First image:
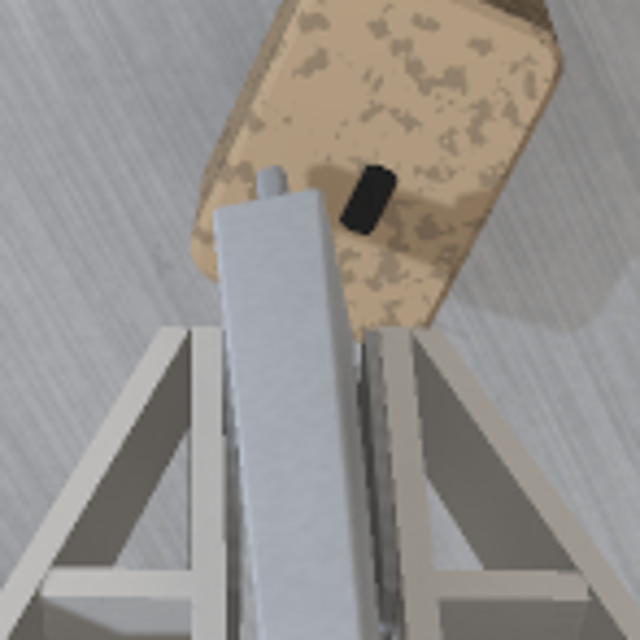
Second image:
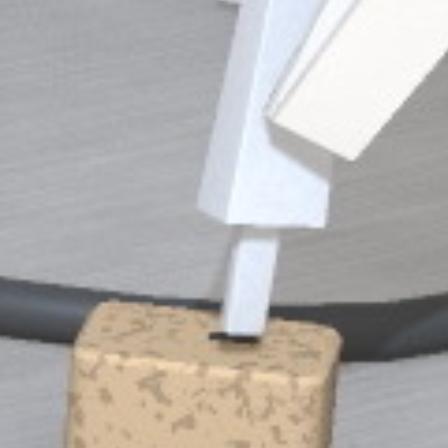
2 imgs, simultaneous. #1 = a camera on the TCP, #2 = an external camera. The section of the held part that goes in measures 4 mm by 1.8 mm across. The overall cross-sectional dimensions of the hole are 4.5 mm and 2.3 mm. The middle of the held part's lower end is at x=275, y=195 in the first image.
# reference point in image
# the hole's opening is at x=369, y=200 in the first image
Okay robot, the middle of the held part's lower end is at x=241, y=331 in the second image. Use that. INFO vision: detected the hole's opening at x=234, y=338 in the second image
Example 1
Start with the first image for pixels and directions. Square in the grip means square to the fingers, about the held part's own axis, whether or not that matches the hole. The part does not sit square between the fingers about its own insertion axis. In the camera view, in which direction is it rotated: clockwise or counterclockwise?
Counterclockwise
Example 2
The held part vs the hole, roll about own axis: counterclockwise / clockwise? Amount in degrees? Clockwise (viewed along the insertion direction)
35 degrees counterclockwise
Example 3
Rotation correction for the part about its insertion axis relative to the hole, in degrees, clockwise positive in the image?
+35
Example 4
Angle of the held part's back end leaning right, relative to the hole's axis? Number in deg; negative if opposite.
4
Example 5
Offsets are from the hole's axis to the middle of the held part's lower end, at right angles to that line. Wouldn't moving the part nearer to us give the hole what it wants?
No
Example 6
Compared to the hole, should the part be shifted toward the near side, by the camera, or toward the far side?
Toward the far side, 1 mm.
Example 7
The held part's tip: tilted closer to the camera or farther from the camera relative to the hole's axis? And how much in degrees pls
6 degrees closer
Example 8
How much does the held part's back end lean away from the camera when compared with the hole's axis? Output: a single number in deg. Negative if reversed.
6
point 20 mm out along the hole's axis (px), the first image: x=373, y=332
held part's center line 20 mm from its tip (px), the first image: x=292, y=365
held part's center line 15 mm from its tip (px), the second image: x=269, y=167
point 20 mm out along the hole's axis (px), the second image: x=253, y=125
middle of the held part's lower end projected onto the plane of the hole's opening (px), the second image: x=238, y=359
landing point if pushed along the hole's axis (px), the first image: x=277, y=180
